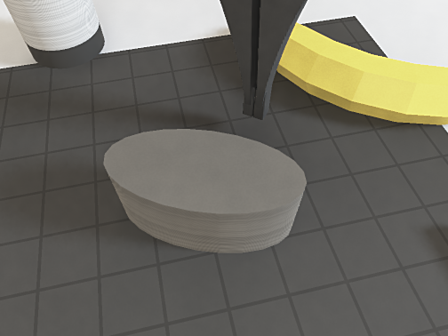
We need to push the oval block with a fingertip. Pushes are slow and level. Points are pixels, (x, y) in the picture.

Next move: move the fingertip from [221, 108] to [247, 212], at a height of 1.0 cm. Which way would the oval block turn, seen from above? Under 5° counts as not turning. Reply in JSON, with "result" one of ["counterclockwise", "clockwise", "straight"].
{"result": "clockwise"}
